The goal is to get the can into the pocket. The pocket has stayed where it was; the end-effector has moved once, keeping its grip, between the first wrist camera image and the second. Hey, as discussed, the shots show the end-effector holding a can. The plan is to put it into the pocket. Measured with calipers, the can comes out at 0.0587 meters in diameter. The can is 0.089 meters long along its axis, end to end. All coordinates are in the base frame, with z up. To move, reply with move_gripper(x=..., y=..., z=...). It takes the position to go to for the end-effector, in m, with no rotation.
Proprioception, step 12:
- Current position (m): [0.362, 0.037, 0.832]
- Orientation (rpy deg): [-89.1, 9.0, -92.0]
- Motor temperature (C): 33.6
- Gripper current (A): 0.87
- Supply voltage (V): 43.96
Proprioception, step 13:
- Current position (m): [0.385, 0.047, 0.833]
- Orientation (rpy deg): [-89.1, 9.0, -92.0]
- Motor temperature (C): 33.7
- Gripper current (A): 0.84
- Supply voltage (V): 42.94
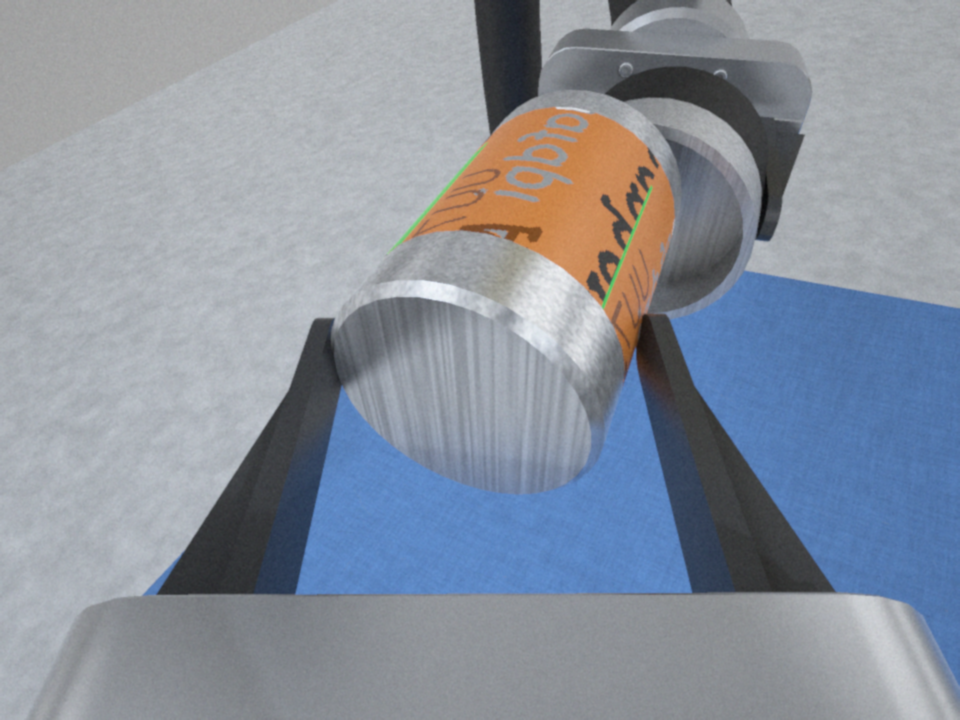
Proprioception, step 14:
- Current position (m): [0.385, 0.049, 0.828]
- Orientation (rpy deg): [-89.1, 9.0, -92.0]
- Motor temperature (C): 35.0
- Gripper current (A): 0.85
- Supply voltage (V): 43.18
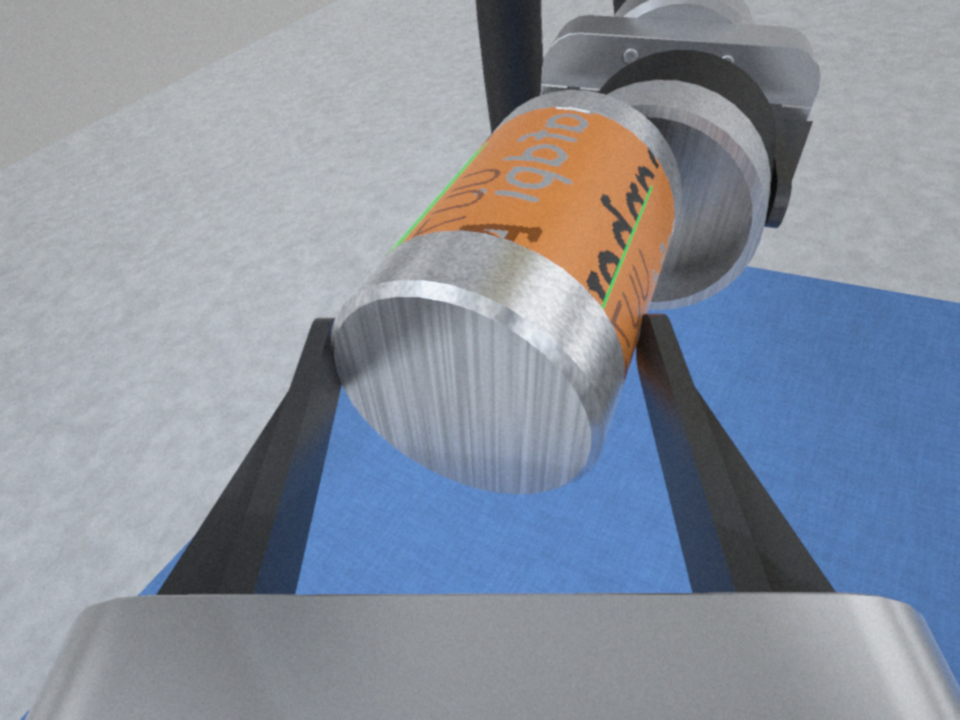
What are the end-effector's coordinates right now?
[0.385, 0.049, 0.828]
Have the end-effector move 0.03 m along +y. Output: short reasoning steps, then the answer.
Now at [0.385, 0.049, 0.828]
Move by [0.000, 0.030, 0.000]
x: 0.385 + 0.000 = 0.385
y: 0.049 + 0.030 = 0.079
z: 0.828 + 0.000 = 0.828
Answer: move_gripper(x=0.385, y=0.079, z=0.828)
